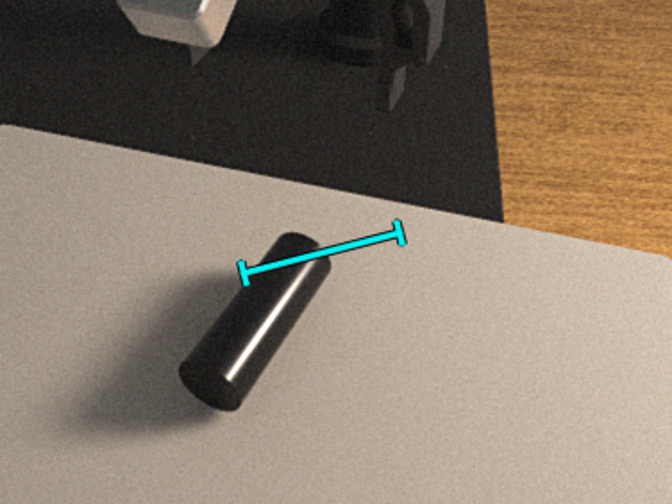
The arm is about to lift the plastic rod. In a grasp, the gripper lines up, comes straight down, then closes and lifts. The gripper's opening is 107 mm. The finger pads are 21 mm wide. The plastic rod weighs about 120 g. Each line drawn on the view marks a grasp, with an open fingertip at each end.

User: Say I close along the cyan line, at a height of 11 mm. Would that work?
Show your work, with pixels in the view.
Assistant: Open fingertips: (243, 273) and (399, 232)
Way in: clear.
The fingers overlap it by 29 mm from their tips.
They only catch its edge, so the first finger pushes it aside.
Answer: No.
